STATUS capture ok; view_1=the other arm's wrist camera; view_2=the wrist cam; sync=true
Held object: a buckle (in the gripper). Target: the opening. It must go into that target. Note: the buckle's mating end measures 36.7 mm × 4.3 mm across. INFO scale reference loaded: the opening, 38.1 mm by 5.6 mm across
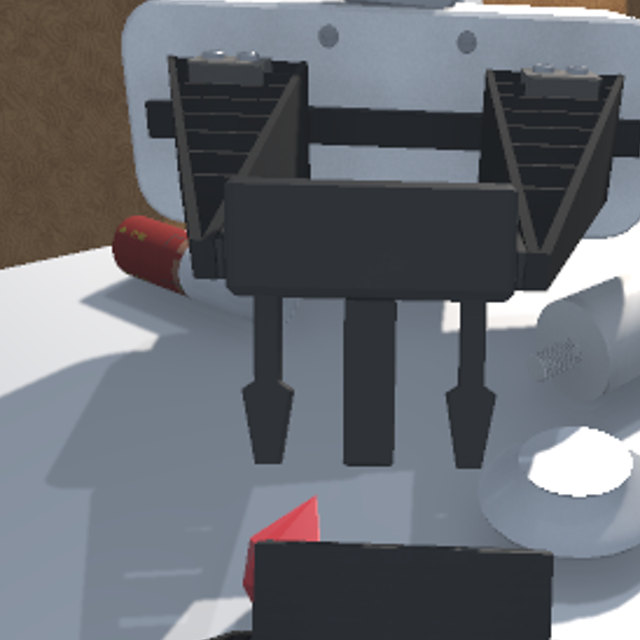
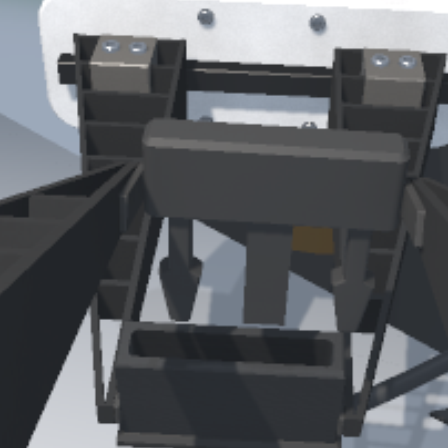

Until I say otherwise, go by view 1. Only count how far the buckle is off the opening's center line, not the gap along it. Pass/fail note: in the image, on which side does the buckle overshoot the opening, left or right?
Left
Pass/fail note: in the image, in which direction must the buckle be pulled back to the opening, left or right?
Right
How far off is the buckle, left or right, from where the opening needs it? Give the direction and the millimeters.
5.7 mm left
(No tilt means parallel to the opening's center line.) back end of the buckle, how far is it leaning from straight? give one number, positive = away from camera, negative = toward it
-9°
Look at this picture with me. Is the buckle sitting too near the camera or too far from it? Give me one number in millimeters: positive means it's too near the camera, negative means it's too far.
-0.9 mm
